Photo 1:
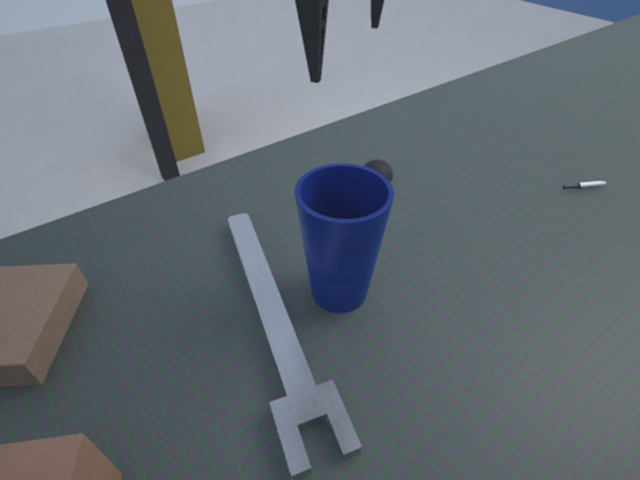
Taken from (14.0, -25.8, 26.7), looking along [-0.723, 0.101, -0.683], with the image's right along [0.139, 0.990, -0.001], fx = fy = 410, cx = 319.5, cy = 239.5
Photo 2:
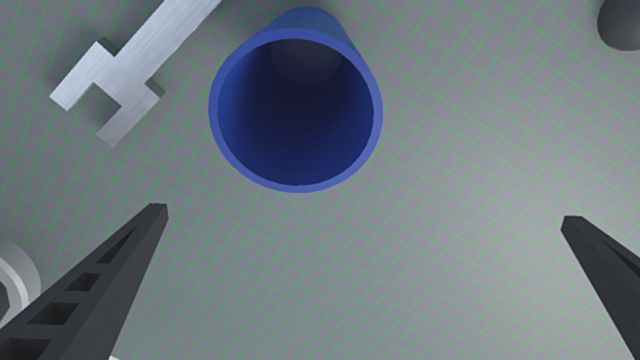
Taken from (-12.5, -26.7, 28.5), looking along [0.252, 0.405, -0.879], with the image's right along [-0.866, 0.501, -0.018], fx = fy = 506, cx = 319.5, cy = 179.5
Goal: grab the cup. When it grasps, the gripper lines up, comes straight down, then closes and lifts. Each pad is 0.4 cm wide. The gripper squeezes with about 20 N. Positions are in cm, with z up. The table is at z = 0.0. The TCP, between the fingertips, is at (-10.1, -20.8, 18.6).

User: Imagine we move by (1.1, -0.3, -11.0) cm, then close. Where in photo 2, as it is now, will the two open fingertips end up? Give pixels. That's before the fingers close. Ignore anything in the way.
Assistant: (216, 78) and (430, 84)

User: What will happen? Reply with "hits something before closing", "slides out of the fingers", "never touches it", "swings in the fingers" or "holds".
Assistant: holds

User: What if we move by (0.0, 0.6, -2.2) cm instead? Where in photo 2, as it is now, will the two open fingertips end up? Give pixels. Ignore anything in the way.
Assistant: (204, 185) and (536, 195)

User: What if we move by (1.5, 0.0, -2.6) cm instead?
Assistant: (152, 184) and (474, 194)

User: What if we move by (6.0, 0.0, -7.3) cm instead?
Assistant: (98, 176) and (332, 183)

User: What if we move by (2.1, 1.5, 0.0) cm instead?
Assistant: (140, 289) and (499, 300)

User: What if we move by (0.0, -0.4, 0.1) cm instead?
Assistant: (154, 198) and (557, 210)

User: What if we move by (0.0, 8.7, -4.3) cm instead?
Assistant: (343, 321) and (586, 328)

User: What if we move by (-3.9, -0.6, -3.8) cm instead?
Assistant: (304, 60) and (638, 70)
